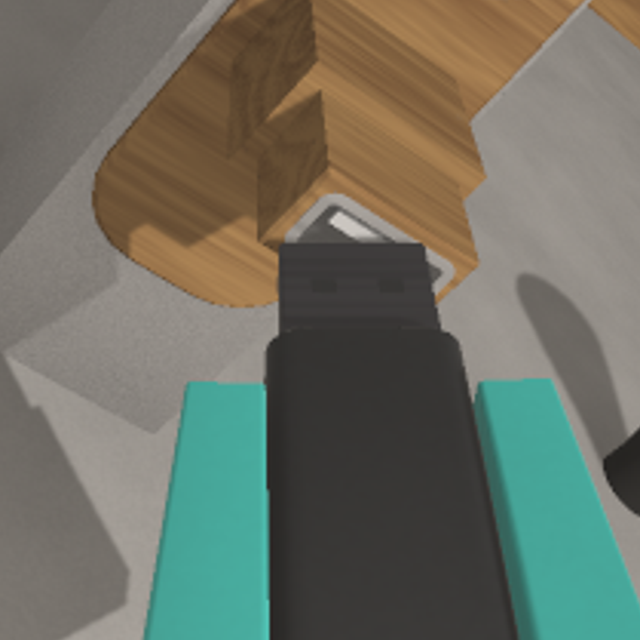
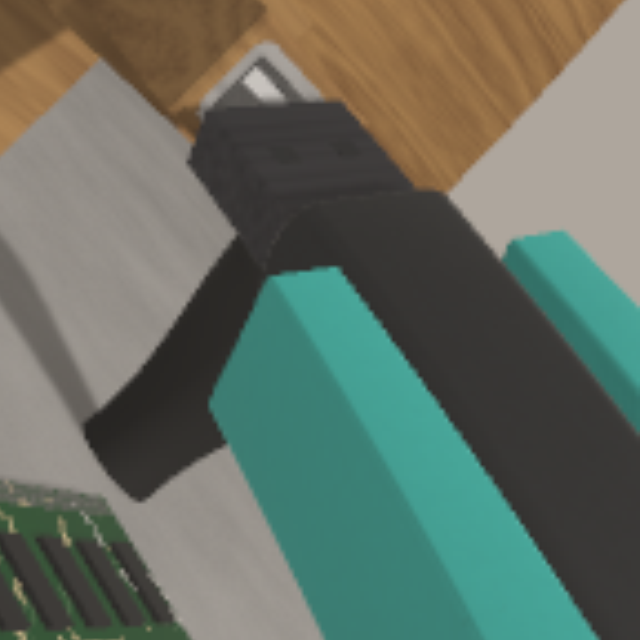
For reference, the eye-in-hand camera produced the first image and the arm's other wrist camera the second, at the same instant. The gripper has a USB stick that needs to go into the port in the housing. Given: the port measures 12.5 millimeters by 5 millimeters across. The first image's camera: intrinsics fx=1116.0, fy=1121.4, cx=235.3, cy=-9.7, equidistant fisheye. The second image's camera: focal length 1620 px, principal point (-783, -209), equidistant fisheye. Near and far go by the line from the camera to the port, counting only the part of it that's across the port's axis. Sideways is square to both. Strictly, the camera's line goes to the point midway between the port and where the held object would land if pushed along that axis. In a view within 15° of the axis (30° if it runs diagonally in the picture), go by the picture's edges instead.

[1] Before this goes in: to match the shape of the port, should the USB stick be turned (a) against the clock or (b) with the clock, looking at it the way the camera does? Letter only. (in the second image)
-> b
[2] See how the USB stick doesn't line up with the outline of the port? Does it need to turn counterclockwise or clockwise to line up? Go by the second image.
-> clockwise
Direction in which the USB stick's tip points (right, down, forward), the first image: [0.02, -0.42, 0.91]
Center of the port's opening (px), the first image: (371, 256)
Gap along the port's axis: 1 mm
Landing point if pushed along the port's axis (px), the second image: (256, 120)
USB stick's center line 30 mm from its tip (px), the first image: (381, 554)
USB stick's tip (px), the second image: (264, 129)
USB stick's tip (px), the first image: (350, 263)
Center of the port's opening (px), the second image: (275, 121)
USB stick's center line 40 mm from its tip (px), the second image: (586, 569)
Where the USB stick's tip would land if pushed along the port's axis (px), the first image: (349, 254)
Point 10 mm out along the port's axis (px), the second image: (347, 210)
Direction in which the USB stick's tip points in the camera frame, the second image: [0.02, -0.42, 0.91]
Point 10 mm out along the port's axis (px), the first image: (381, 336)
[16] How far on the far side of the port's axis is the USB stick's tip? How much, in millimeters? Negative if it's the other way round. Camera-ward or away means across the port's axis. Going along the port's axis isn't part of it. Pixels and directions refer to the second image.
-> -2
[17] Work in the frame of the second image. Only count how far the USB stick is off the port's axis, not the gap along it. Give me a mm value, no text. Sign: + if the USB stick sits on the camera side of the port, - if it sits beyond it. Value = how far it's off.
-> 2
